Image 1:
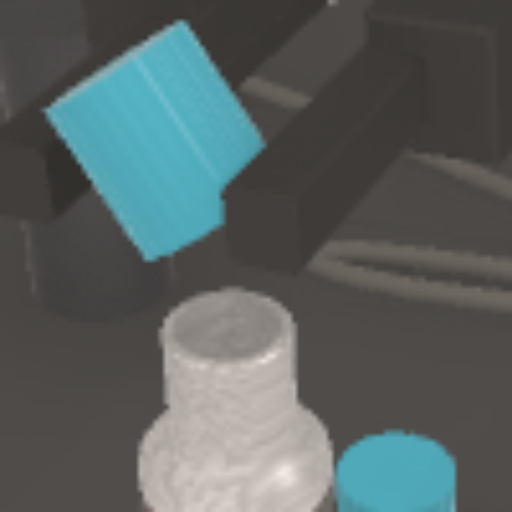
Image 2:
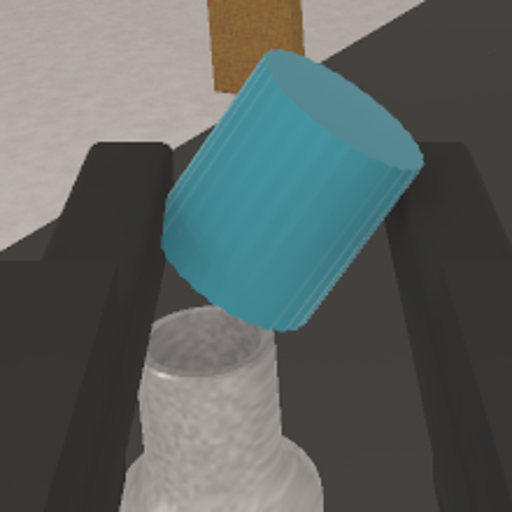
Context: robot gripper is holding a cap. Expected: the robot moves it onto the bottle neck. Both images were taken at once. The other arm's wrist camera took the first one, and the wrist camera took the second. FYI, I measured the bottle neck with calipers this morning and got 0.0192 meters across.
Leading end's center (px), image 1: (213, 213)
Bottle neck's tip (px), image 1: (227, 327)
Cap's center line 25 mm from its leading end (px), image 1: (116, 68)
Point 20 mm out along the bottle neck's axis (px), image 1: (220, 211)
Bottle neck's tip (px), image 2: (204, 339)
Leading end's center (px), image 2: (232, 264)
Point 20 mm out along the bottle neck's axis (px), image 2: (192, 203)
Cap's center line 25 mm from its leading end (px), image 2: (342, 110)
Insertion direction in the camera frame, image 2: [0.06, 0.97, 0.24]
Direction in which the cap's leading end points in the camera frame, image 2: [-0.55, 0.80, 0.23]
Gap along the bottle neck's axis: 14 mm
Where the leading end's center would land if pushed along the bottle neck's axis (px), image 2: (240, 364)
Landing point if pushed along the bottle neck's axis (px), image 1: (218, 293)
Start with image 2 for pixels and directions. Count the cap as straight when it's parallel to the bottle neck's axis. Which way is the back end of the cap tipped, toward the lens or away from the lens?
Toward the lens
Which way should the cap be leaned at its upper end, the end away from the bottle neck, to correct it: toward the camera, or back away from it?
Back away from it
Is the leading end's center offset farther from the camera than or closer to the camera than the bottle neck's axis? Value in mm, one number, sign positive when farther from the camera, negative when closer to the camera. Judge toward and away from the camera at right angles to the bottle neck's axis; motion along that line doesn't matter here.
-7
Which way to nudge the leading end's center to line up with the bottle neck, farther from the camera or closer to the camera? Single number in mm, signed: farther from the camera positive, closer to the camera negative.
7
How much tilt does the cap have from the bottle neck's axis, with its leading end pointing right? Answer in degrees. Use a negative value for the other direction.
-36
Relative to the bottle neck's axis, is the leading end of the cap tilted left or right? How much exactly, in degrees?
Left, 36 degrees
